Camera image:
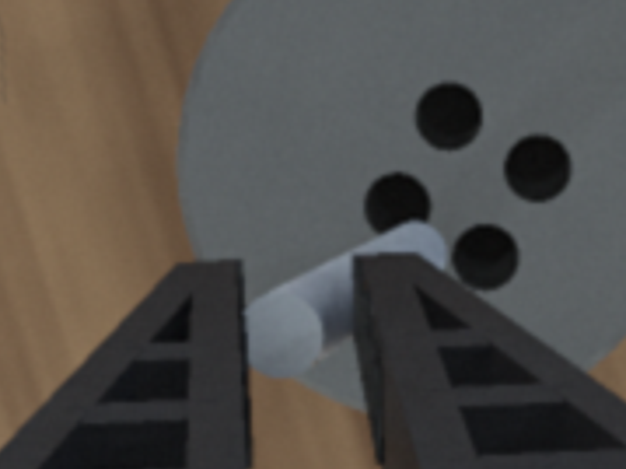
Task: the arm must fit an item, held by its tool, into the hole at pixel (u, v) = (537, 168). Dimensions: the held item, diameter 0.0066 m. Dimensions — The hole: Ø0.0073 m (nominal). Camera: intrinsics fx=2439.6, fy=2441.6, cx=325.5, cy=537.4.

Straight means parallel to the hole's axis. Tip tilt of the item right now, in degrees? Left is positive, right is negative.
-6°
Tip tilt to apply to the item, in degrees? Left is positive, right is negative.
+6°
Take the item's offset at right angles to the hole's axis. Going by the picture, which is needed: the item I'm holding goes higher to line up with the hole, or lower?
higher
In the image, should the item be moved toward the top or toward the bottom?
Top
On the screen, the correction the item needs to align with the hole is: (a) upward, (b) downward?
(a) upward
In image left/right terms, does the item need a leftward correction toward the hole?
No
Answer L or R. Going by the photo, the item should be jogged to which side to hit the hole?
R
